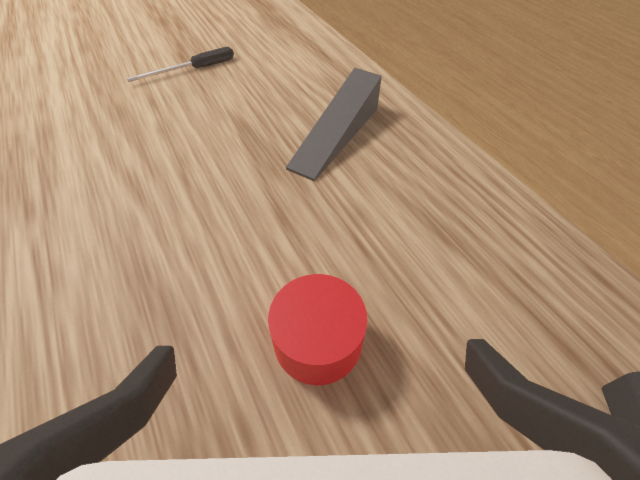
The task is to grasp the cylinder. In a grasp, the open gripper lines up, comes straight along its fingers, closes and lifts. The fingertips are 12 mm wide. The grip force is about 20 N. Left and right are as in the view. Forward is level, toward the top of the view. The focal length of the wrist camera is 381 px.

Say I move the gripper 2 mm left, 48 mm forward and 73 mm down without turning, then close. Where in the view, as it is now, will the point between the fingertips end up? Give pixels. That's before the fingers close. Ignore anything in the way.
(316, 320)

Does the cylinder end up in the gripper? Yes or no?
Yes
